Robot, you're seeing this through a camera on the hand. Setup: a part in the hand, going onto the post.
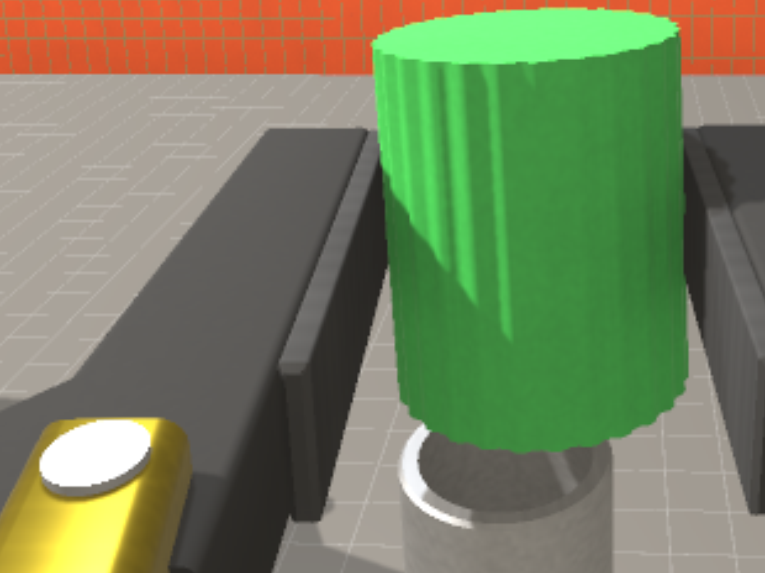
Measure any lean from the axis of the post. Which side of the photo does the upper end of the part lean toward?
The left.
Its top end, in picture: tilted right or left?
left
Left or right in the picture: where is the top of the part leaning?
Left
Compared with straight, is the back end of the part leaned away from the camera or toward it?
Away from the camera
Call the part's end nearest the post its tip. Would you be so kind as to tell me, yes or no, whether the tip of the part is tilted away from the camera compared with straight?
No
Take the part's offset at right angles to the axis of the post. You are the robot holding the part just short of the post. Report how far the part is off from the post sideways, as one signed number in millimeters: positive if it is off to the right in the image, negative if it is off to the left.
+3.5 mm
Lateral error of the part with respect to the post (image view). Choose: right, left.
Right
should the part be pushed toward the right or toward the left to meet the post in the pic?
toward the left
